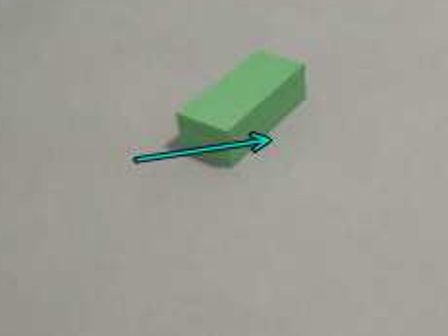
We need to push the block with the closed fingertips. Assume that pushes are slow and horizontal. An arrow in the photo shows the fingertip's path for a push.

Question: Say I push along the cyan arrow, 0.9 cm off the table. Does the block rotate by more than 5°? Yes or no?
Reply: Yes
